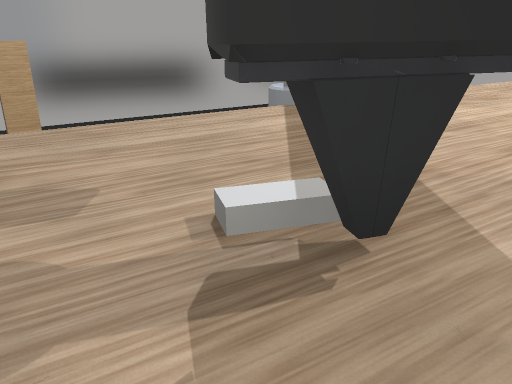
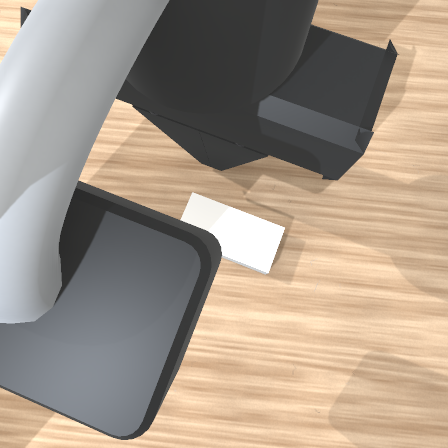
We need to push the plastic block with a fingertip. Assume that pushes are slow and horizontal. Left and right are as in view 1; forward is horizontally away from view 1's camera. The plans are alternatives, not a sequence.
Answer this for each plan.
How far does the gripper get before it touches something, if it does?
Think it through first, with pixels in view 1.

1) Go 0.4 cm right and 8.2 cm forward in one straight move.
Path of the gripper's tip: [364, 232] to [336, 170]
Height above the table: 0.5 cm to 0.5 cm
After 1.9 cm, a finger hits the plastic block at [342, 193].
Answer: About 1.9 cm

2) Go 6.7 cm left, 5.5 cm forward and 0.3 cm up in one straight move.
Path of the gripper's tip: [364, 232] to [202, 182]
Height above the table: 0.5 cm to 0.8 cm
After 2.2 cm, a finger hits the plastic block at [308, 197].
Answer: About 2.2 cm

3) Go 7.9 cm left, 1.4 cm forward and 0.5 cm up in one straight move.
Path of the gripper's tip: [364, 232] to [160, 208]
Height above the table: 0.5 cm to 1.1 cm
After 4.0 cm, a finger hits the plastic block at [254, 204].
Answer: About 4.0 cm
